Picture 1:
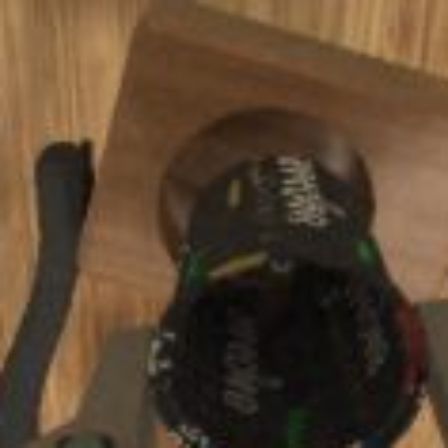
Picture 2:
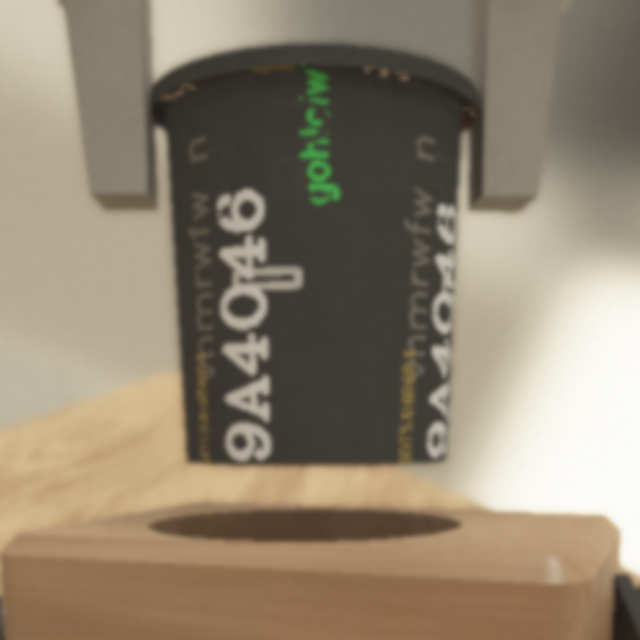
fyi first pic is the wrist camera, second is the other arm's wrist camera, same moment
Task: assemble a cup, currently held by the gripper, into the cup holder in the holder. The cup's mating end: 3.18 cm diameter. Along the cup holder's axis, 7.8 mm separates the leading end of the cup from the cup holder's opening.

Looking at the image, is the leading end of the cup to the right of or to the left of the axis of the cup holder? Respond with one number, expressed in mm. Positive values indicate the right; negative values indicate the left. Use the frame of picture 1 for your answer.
1

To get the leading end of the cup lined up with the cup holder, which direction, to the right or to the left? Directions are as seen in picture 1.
Left

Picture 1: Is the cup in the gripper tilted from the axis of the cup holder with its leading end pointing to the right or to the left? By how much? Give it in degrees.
0 degrees

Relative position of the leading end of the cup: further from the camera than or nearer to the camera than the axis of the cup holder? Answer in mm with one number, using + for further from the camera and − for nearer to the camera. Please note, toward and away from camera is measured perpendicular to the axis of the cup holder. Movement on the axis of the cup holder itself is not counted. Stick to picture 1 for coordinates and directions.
2

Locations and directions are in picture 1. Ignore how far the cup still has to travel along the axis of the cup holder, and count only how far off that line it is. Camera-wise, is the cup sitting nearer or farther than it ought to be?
farther

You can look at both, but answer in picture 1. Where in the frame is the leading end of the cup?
[276, 242]

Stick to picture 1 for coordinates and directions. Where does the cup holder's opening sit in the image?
[265, 213]

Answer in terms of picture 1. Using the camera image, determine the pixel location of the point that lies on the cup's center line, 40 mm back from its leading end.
[288, 374]

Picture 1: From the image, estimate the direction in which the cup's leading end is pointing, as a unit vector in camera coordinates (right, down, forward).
[0.01, -0.43, 0.90]

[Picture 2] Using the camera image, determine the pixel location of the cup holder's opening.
[305, 523]

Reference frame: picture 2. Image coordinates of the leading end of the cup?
[316, 461]

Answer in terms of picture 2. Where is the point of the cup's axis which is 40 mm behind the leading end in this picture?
[314, 108]

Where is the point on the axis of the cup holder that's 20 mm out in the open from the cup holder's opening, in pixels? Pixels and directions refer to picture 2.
[304, 359]

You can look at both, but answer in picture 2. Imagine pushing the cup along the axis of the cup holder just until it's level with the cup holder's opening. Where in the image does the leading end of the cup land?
[317, 524]

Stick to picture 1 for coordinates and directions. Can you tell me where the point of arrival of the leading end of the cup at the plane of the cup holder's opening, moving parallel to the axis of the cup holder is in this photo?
[274, 223]

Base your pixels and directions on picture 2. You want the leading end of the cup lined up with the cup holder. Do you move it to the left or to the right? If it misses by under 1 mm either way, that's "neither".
Left

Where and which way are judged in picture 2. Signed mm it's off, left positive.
-1 mm
